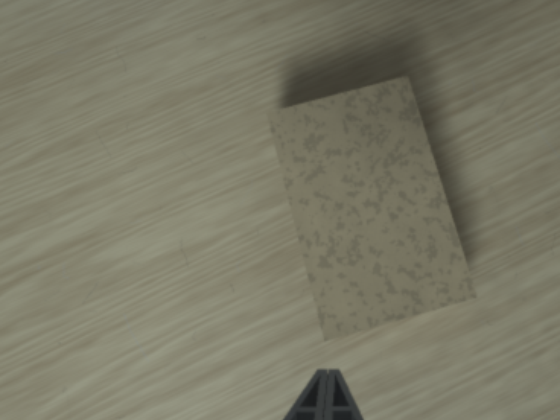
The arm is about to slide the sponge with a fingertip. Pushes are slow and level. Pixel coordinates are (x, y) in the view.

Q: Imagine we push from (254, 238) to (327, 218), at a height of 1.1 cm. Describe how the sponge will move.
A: It slides along with almost no turn.

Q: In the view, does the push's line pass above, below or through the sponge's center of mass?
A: Through it
